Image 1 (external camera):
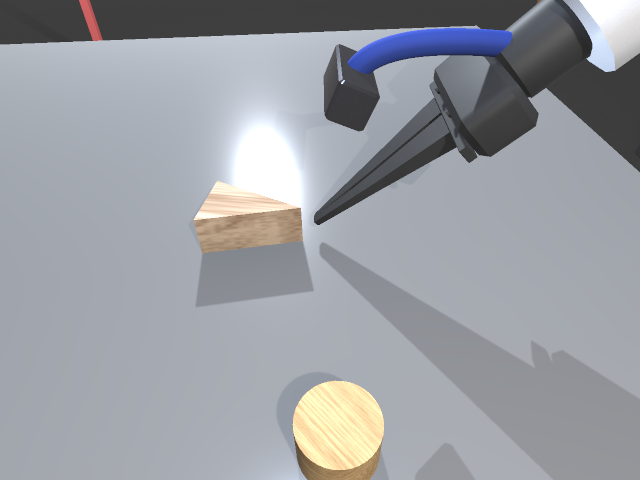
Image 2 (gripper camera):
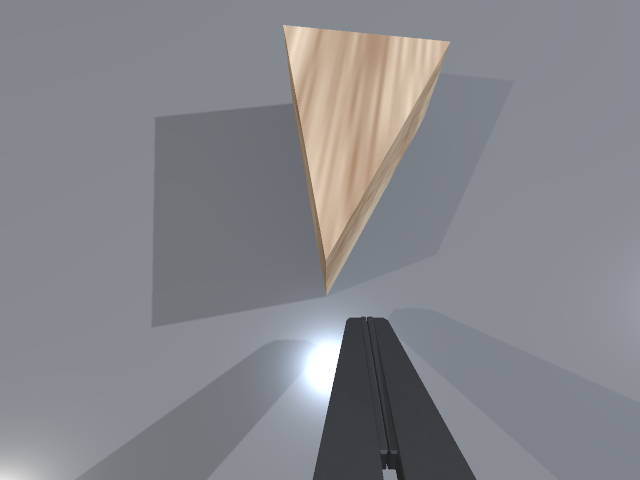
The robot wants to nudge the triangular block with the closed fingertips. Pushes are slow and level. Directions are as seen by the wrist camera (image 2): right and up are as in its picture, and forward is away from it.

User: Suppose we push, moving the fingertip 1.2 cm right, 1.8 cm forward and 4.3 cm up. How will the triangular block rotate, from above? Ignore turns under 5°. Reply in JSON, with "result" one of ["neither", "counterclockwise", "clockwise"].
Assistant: {"result": "neither"}

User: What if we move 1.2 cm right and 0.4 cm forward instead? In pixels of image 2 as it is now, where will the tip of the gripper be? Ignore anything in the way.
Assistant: (408, 319)

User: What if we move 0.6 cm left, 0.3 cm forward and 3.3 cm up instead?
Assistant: (344, 200)
